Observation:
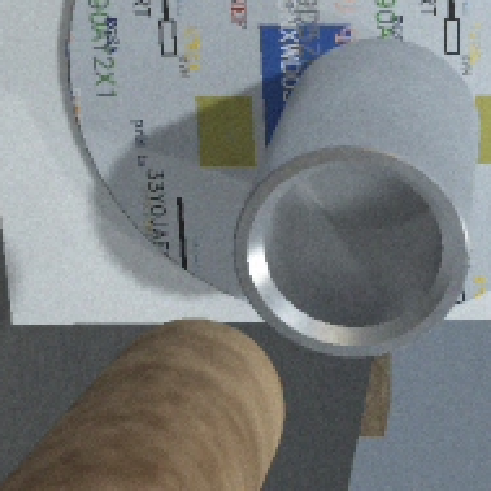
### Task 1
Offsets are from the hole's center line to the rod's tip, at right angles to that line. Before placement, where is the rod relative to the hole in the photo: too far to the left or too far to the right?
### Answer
It's too far to the left.

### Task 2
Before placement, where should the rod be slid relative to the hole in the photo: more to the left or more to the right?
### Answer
It should be slid more to the right.

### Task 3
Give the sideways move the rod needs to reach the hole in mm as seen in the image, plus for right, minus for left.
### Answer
+14.9 mm

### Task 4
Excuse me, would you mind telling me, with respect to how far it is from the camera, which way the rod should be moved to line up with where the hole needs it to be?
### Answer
Nearer the camera

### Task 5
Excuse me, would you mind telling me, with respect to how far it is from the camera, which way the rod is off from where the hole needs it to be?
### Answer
Too far from the camera

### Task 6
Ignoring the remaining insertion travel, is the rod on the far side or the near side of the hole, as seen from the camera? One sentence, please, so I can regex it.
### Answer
It is on the far side.

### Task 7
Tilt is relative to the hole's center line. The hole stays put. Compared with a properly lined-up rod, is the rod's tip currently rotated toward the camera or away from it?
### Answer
The tip is rotated 17.7° away from the camera.

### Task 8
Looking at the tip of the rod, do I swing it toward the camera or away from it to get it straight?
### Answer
Toward
